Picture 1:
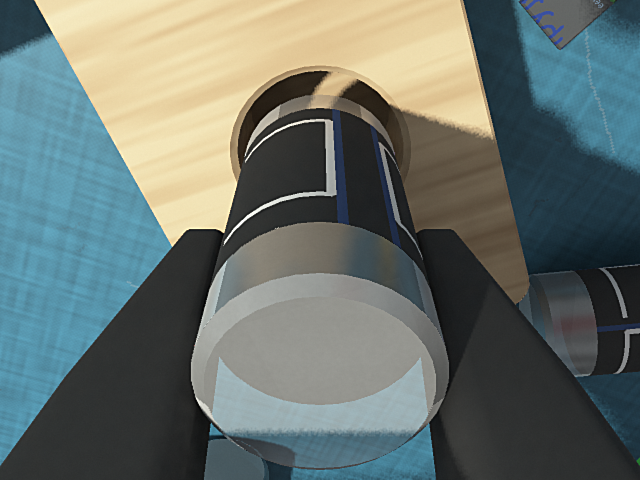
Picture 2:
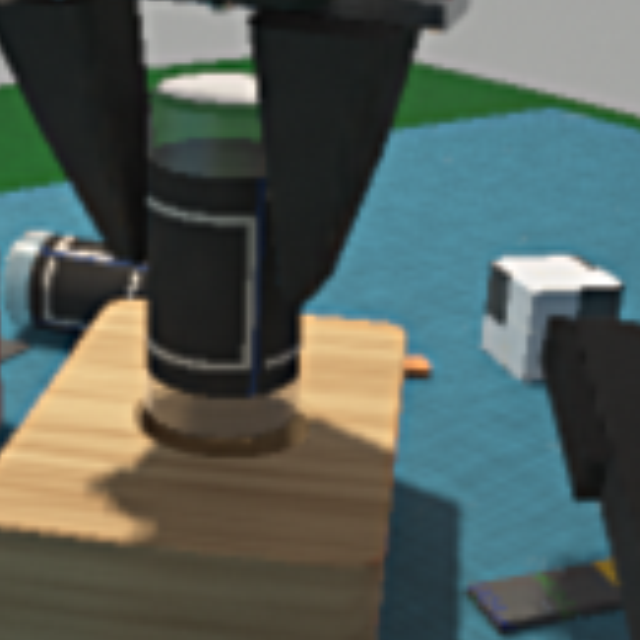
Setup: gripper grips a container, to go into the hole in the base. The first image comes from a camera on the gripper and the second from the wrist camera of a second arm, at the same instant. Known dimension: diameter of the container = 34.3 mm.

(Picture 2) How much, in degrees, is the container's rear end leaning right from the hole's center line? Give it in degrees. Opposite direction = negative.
-0.2
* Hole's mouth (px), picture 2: [225, 415]
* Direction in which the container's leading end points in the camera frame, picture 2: [-0.04, 0.92, 0.38]
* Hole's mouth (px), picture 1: [320, 156]

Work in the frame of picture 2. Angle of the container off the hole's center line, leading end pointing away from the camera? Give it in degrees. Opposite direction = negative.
0.3
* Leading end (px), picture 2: [221, 410]
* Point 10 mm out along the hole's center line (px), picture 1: [320, 173]
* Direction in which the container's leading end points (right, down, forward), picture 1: [0.00, -0.51, 0.86]
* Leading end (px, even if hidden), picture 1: [320, 164]
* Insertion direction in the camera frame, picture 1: [0.00, -0.50, 0.87]

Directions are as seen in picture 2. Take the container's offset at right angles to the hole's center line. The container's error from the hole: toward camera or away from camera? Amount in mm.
Toward camera, 1.1 mm.

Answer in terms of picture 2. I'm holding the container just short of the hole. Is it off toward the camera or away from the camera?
It's off toward the camera.
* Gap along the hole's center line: 1.7 mm
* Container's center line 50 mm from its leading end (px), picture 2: [228, 197]
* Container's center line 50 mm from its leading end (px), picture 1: [319, 288]
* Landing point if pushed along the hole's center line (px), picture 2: [221, 417]
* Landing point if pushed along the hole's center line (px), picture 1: [320, 161]
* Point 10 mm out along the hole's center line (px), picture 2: [226, 375]
